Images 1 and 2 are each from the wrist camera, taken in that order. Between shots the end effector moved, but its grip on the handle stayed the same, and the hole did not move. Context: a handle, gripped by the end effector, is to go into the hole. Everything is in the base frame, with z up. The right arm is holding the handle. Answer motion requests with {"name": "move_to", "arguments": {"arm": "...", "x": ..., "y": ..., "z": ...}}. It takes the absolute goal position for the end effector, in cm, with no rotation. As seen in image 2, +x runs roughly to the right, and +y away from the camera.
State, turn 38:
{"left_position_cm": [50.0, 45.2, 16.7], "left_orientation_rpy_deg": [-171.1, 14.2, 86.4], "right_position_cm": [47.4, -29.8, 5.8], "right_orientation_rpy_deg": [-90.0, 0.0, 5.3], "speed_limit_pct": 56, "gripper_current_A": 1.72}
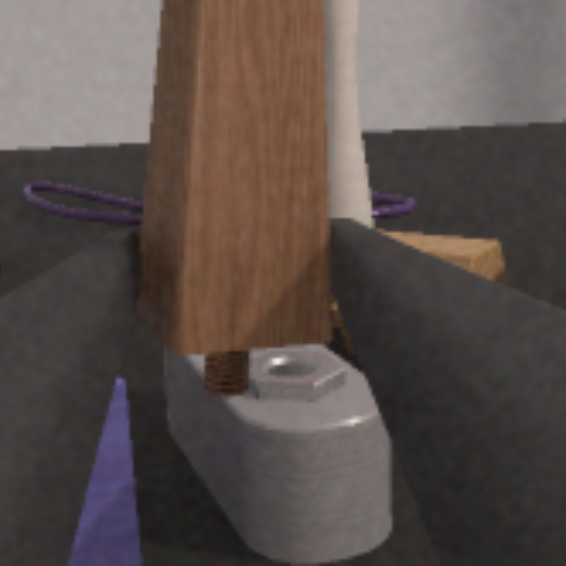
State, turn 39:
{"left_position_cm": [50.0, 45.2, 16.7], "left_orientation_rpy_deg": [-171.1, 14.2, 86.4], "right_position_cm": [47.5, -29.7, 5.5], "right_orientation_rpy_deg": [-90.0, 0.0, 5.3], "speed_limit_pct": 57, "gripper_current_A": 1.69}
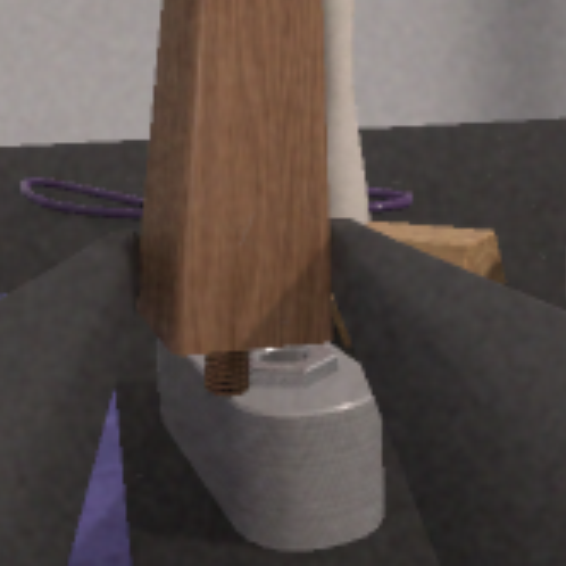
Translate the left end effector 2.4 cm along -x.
{"name": "move_to", "arguments": {"arm": "left", "x": 47.6, "y": 45.2, "z": 16.7}}
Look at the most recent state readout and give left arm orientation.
[-171.1, 14.2, 86.4]
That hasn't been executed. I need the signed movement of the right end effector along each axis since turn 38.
[0.1, 0.1, -0.3]
